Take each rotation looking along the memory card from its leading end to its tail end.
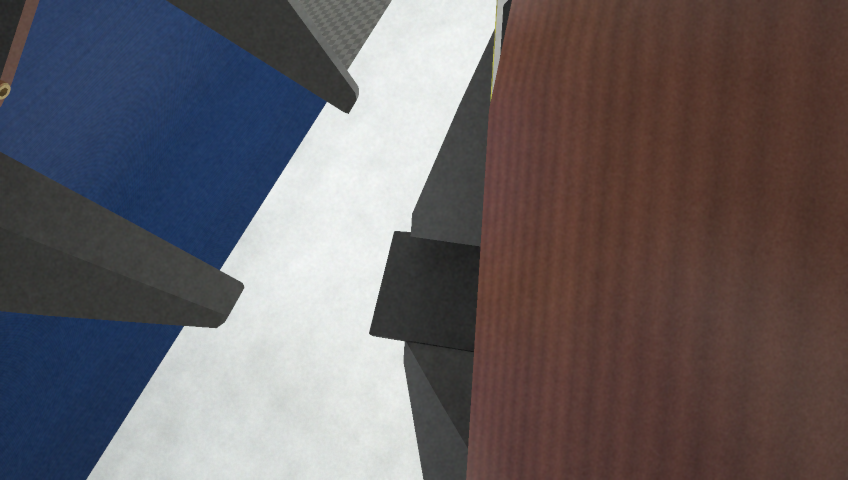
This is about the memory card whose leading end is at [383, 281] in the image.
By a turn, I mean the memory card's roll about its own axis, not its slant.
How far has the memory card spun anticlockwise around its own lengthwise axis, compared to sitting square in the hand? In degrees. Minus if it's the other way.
24
